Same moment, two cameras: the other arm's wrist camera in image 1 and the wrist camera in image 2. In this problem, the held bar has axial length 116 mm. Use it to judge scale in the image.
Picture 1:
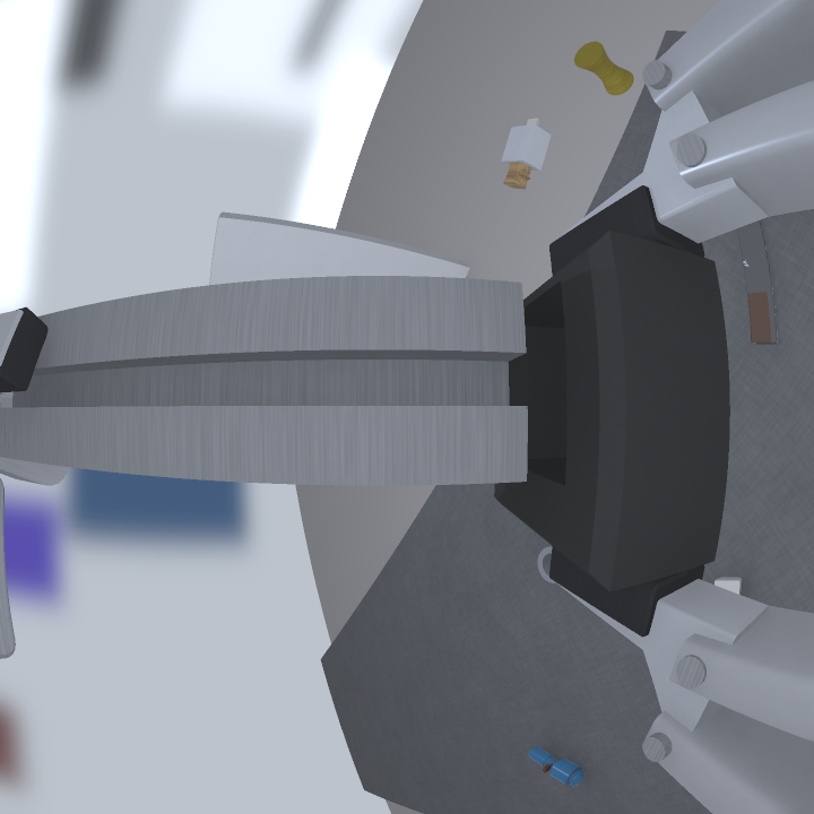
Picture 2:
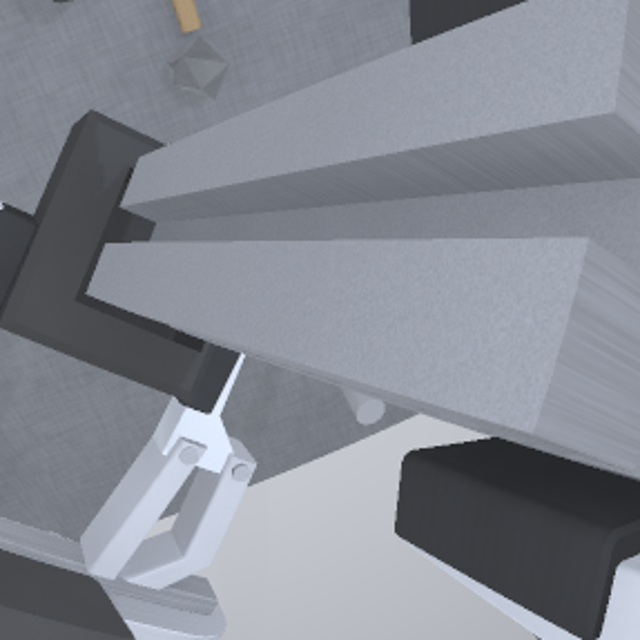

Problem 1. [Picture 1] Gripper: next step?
Move the held bar 2.2 mm towards the camera. Then slide it straight in.
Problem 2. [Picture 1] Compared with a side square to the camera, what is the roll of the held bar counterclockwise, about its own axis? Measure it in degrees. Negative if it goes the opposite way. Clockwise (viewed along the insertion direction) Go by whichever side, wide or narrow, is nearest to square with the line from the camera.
5
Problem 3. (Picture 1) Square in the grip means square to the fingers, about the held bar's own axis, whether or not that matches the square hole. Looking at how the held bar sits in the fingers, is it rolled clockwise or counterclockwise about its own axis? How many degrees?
clockwise, 20°
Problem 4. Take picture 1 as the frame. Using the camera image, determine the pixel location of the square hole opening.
(528, 387)
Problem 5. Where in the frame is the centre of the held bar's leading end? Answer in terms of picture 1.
(497, 387)
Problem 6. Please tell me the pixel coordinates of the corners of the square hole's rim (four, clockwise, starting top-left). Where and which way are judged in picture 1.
(501, 324), (560, 280), (565, 486), (502, 459)
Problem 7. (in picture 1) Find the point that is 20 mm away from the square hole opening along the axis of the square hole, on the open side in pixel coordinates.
(420, 386)
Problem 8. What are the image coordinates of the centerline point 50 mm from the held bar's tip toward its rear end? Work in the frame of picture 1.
(231, 388)
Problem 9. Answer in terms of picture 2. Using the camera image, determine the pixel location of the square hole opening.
(166, 261)
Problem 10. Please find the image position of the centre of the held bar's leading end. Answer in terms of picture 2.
(178, 252)
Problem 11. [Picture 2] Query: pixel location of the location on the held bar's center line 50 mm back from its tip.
(289, 255)
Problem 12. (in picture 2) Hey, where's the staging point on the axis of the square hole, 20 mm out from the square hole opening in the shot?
(198, 263)
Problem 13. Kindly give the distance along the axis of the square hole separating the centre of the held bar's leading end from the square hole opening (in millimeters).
5.4 mm
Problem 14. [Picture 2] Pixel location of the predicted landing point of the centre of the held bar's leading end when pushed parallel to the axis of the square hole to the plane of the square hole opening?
(170, 252)
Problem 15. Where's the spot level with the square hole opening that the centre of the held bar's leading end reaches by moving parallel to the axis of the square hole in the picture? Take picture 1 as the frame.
(524, 388)
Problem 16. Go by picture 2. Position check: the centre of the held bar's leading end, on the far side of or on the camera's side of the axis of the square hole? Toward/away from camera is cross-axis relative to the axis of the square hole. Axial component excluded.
far side
